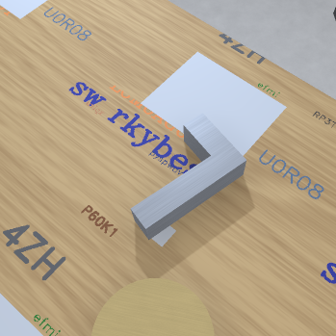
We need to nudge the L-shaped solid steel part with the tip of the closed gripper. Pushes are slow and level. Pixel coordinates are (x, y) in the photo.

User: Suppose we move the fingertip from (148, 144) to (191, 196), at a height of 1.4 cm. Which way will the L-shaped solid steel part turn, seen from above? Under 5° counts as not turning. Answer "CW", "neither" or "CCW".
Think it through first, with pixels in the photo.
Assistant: In the photo, it goes mostly down.
The center of mass is at (195, 176).
The push's line passes left of the center of mass.
Pushing down, left of the center of mass, turns it counterclockwise.
Answer: CCW
